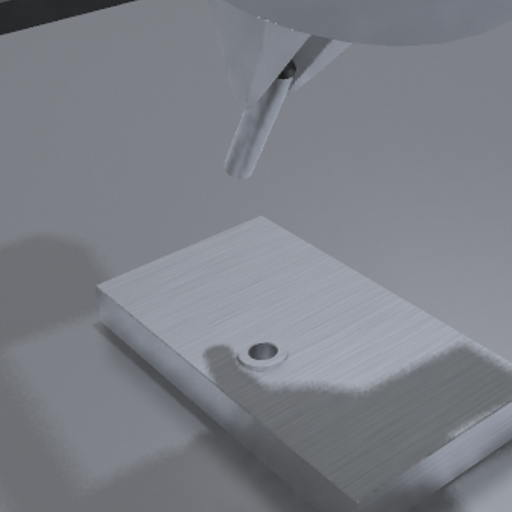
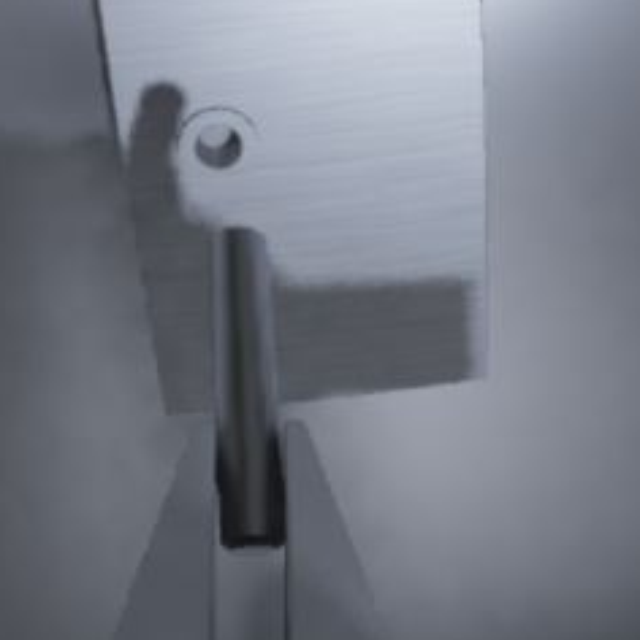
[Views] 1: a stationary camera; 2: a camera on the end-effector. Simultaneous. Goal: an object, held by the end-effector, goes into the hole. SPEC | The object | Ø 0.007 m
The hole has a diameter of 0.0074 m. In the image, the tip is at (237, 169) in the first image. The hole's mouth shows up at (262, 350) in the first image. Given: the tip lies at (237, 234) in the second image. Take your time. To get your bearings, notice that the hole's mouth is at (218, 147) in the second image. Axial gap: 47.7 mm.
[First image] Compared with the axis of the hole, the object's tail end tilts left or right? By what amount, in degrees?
16° right
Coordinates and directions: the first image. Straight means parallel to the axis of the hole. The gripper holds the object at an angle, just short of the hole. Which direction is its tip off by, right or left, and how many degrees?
Left, 16 degrees
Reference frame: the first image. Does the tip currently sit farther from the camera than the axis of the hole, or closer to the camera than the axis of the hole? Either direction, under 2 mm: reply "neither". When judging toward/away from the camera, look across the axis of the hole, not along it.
Farther
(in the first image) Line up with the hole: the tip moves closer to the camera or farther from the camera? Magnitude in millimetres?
9 mm closer
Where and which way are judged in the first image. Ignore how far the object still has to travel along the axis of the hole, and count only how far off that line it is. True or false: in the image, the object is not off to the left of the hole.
False
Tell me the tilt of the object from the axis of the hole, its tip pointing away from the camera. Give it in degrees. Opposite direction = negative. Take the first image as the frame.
+30
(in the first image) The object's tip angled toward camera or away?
away
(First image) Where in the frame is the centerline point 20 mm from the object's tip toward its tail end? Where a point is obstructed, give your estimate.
(258, 117)
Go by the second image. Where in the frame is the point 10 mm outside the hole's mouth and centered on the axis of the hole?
(219, 172)
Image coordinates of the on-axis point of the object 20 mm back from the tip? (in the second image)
(245, 391)
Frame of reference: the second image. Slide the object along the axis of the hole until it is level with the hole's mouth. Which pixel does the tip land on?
(231, 97)
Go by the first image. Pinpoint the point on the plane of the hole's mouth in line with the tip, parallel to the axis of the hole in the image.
(252, 332)
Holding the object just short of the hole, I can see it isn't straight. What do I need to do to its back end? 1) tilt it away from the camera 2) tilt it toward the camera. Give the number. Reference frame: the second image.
2
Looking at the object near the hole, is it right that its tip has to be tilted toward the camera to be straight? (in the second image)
No
